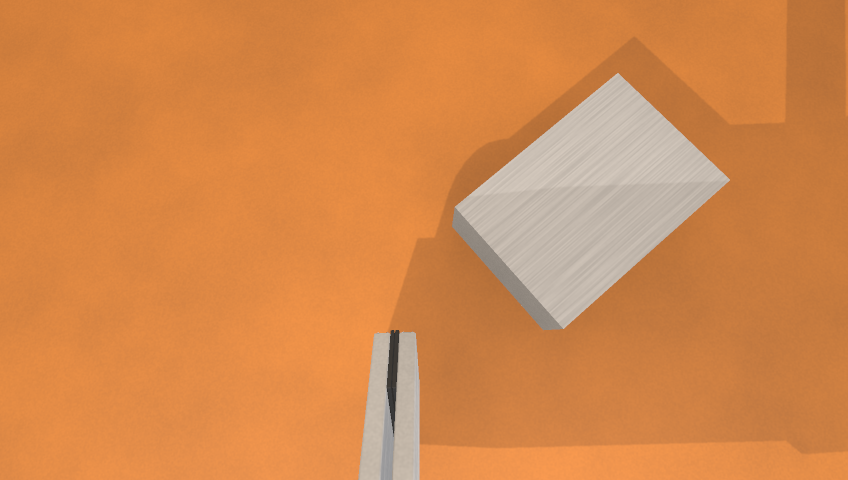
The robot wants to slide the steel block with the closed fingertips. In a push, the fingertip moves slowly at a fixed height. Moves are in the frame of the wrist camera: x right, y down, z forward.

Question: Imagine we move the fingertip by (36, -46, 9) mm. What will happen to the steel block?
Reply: It slides, and turns clockwise by about 20° (seen from above).
